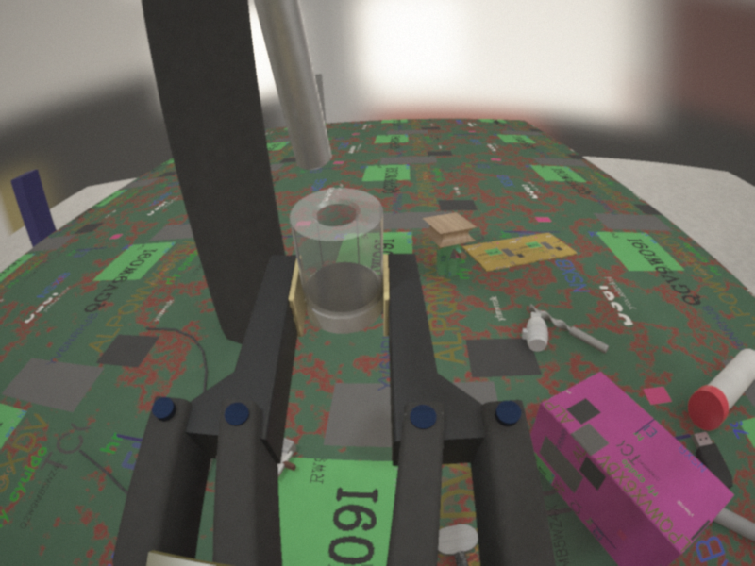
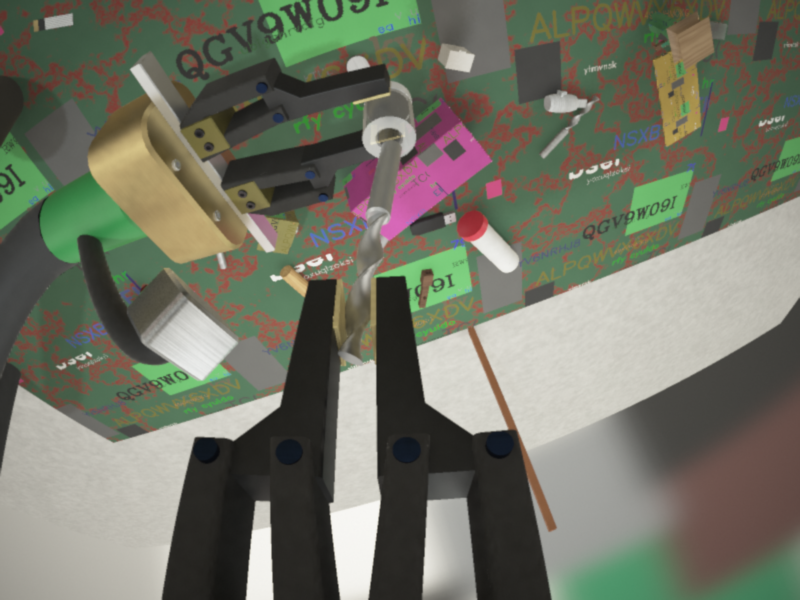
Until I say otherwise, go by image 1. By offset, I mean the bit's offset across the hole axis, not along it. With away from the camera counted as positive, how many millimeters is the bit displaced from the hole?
2 mm
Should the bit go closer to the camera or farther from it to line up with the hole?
Closer
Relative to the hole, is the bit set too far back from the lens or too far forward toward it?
Too far back from the lens, 2 mm.
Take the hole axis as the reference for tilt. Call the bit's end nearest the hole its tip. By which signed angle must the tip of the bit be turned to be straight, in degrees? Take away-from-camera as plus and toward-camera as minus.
-6°
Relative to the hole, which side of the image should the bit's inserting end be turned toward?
Left
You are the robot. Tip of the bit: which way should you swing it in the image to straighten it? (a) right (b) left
b
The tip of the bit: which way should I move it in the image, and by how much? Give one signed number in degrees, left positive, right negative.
7°
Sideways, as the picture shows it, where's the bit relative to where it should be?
Too far left
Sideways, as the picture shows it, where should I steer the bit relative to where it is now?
Further right
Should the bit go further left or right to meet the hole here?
right
